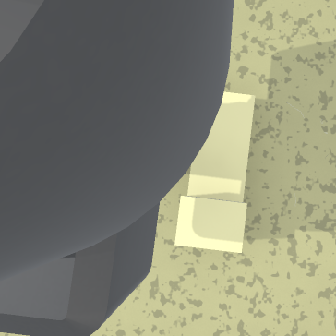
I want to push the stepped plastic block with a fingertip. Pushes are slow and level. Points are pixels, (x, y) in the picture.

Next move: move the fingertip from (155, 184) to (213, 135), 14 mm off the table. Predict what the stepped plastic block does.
It slides, and turns clockwise by about 25° (seen from above).
